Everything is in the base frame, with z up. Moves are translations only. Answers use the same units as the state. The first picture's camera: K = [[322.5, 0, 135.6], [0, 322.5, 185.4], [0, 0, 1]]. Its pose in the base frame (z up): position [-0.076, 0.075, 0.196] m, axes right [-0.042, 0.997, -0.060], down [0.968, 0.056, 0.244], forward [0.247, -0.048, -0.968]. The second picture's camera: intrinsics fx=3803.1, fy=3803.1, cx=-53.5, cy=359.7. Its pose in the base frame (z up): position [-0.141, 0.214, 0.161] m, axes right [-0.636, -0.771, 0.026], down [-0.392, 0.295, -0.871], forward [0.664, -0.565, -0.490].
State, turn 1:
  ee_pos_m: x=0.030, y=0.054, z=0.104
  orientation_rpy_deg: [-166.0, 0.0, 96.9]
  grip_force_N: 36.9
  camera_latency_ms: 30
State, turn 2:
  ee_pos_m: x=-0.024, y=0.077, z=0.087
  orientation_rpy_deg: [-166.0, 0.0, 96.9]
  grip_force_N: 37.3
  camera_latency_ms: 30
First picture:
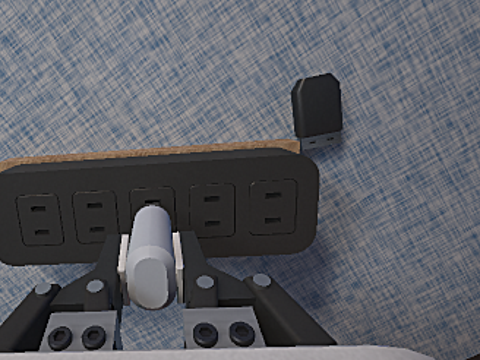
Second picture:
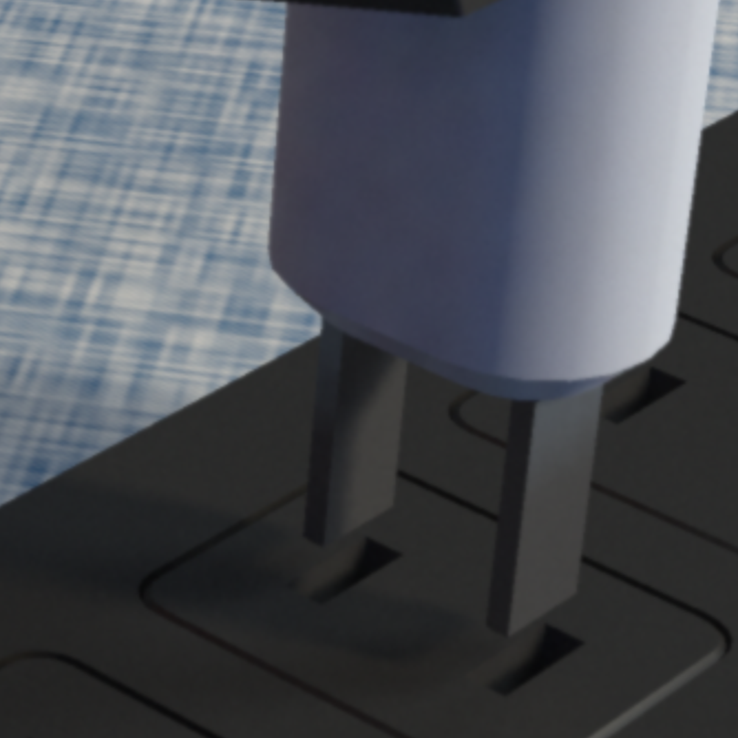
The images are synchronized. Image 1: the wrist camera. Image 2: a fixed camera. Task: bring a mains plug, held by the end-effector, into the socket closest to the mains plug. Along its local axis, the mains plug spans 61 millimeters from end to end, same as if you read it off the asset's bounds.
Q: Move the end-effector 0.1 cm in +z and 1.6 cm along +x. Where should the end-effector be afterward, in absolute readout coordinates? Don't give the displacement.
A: x=-0.008, y=0.077, z=0.088

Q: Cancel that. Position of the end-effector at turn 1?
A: x=0.030, y=0.054, z=0.104

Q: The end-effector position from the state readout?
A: x=-0.024, y=0.077, z=0.087
